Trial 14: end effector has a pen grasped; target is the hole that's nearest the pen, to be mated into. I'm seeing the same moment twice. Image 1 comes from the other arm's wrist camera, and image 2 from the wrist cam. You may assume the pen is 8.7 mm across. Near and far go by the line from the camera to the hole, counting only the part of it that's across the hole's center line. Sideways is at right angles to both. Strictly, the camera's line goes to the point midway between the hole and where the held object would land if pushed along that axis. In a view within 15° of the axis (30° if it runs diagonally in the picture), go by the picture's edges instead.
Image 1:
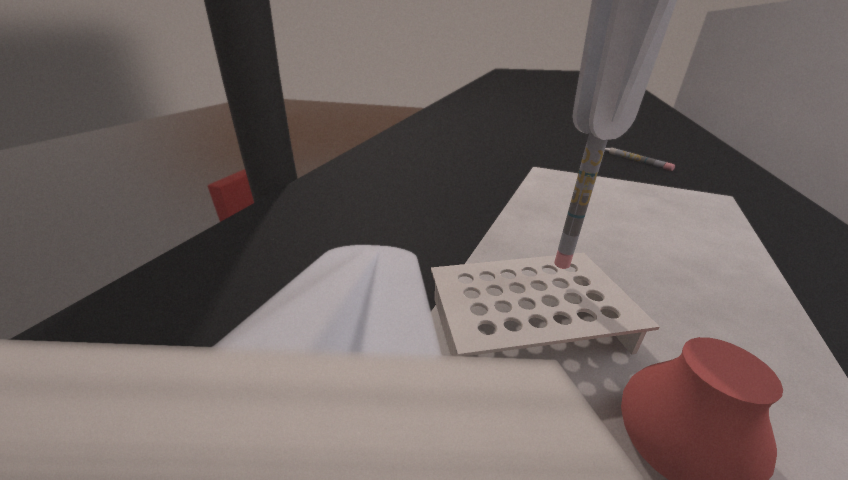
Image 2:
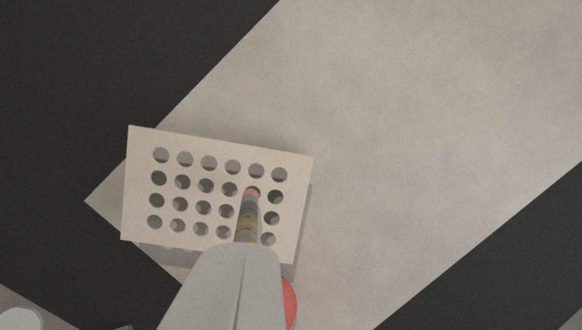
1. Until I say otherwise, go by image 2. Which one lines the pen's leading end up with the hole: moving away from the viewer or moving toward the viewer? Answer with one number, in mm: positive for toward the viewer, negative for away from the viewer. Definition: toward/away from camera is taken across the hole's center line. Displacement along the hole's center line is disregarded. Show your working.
Image 2: leading end at x=250, y=195, hole at x=252, y=193
Image 1: leading end at x=561, y=265, hole at x=560, y=282
Let g be the gap along the axis, d the offset away from image 2's camera, and s the offset to the right in image 2
s ≈ -0.7 mm
In image 2 it looks 1.1 mm out along the axis: 0.31 g + 0.95 d + 0.01 s = 1.1
In image 1 it looks 9.8 mm out along the axis: 0.82 g - 0.5 d + 0.3 s = 9.8
Solving: g = 10.8 mm, d = -2.4 mm
Final answer: -2.4
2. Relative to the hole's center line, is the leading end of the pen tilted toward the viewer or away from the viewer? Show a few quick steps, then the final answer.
If it were straight, the pen would be seen about 19° from end-on
It's seen about 17° from end-on
Its tail end leans 19 - 17 = 2° toward the viewer, so its leading end points away from the viewer
Final answer: Away
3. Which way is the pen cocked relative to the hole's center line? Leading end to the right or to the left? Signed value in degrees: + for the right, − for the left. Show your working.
Leading end at x=250, y=195
50 mm back along its center line: x=246, y=232
If it were straight, that would be at x=240, y=234
The difference has a component of 5.5 px to the right
At about 2.52 px/mm, that's 5.5 / 2.52 = 2.2 mm
Its tail end leans asin(2.2 / 50) = 3° that way, so its leading end points to the left
Final answer: -3
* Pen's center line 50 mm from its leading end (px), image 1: x=584, y=183
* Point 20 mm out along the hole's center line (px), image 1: x=567, y=254
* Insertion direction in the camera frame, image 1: [0.00, 0.86, 0.52]
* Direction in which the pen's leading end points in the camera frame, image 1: [-0.04, 0.87, 0.49]
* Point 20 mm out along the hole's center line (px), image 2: x=249, y=205
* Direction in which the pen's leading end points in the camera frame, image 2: [-0.09, -0.20, 0.98]
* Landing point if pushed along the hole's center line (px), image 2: x=252, y=189
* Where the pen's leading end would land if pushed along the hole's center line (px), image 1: x=557, y=280
